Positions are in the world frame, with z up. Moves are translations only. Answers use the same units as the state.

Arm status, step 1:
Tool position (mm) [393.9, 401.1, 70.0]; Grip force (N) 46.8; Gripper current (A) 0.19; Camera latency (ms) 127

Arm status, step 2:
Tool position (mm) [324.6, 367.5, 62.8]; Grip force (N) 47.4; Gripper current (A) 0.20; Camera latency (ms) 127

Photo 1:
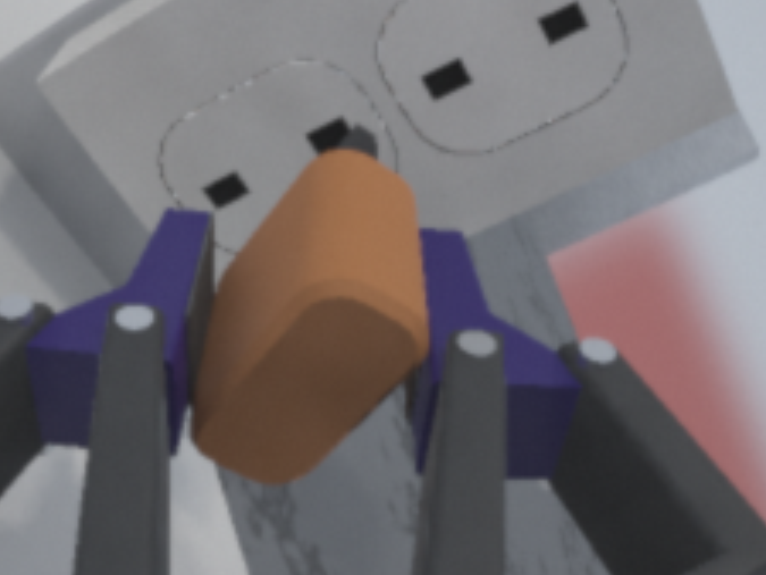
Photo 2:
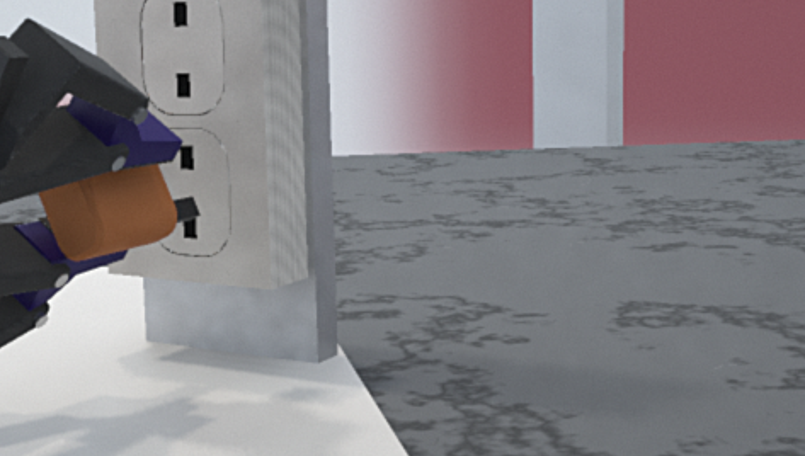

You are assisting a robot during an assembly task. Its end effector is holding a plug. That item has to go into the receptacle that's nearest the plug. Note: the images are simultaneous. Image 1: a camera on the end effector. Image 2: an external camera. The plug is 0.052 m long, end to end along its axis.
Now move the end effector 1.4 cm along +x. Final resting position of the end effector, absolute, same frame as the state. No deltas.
[338.6, 367.5, 62.8]

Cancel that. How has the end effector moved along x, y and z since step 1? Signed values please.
[-69.3, -33.6, -7.2]
